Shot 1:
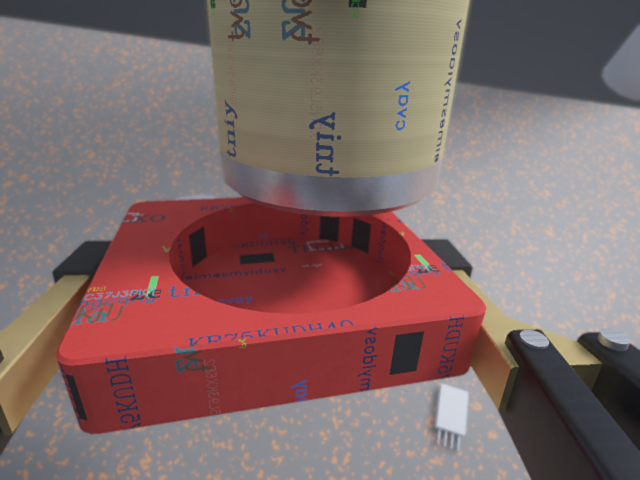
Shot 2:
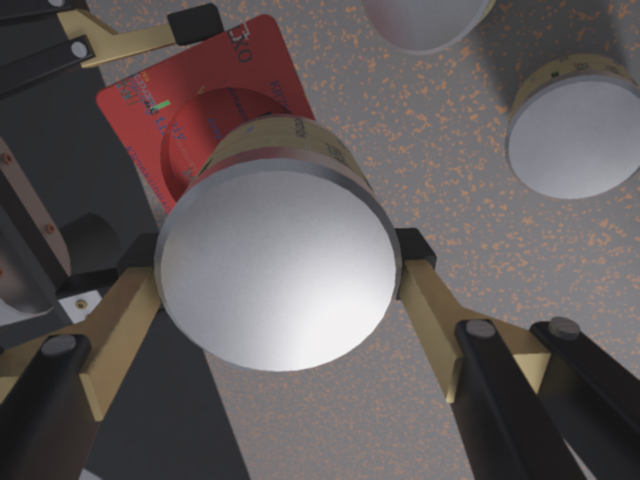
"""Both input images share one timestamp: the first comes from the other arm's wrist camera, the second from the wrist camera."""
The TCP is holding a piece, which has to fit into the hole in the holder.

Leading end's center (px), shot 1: (329, 178)
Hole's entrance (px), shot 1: (292, 242)
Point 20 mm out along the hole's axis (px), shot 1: (293, 162)
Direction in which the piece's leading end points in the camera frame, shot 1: [-0.03, 0.89, 0.45]
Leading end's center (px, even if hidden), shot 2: (283, 192)
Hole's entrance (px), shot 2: (238, 167)
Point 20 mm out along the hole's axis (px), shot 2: (232, 184)
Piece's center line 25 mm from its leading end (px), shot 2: (283, 220)
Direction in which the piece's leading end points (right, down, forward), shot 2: [-0.07, -0.44, 0.90]
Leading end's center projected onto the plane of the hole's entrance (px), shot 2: (284, 182)
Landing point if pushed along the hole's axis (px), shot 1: (327, 217)
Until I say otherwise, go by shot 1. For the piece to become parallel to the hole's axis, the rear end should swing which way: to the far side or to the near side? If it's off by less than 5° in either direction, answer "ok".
ok
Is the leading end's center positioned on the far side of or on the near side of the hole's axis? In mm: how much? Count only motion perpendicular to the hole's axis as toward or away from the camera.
16 mm to the far side
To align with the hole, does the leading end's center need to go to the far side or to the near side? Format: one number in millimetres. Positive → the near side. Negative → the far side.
+16
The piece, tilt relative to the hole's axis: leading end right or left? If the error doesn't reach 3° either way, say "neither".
neither
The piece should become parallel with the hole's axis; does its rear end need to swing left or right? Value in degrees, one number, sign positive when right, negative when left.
+1
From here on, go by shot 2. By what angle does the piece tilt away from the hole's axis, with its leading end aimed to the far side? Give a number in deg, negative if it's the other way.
0
